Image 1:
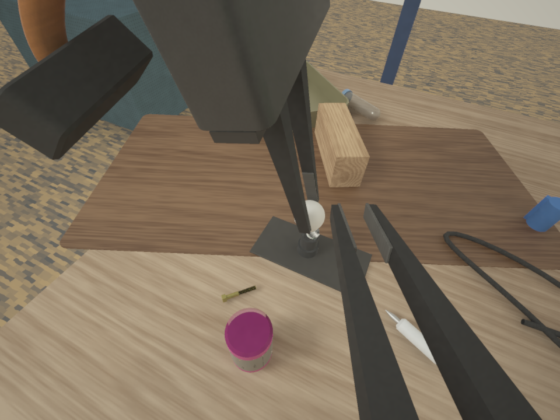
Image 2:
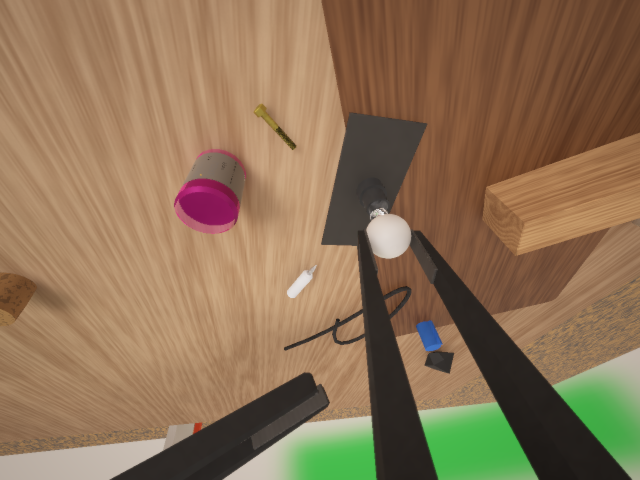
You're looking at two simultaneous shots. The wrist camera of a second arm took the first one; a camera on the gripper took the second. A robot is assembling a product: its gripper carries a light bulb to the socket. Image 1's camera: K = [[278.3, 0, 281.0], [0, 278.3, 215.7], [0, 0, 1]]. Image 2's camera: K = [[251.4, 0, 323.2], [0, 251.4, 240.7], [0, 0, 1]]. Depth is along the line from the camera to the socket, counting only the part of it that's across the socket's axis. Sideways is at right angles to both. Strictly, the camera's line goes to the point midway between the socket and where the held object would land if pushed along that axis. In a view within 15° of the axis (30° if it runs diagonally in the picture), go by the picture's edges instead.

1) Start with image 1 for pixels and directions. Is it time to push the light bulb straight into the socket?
Not yet. Swing the light bulb's tail end 13° to the right and 6° away from the viewer, pivoting on its leading end. Move the light bulb 2.3 mm to the left and 0.8 mm away from the viewer. Then push it straight in.
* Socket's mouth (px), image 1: (310, 235)
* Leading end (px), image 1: (313, 233)
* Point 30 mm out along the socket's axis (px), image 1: (314, 213)
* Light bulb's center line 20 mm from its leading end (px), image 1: (310, 220)
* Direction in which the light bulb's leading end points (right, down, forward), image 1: [0.20, 0.59, 0.78]
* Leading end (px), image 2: (378, 215)
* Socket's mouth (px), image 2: (378, 208)
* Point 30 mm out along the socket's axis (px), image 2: (392, 238)
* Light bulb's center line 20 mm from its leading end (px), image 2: (385, 230)
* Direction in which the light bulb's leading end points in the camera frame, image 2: [0.00, -0.53, 0.85]
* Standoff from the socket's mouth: 4.7 mm
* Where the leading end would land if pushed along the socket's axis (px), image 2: (376, 211)
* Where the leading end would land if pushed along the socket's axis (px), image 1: (312, 236)
